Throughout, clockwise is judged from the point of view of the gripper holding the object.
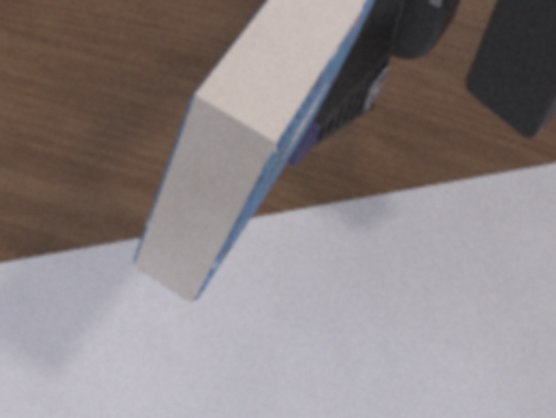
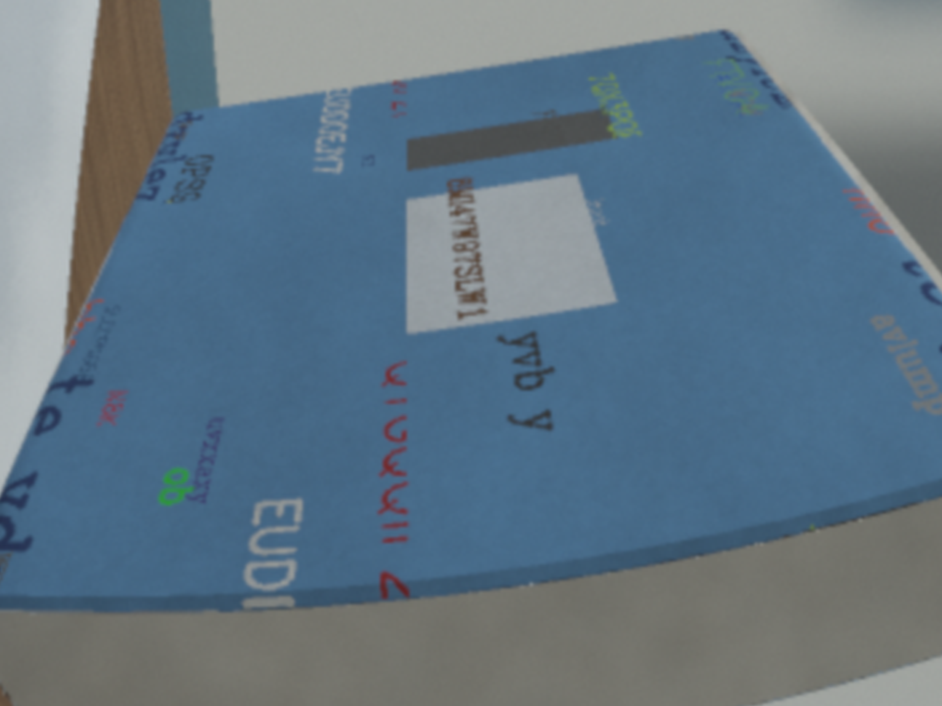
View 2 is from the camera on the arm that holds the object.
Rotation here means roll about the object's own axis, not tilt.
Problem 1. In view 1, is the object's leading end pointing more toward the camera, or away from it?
toward
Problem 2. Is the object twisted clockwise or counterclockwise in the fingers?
counterclockwise
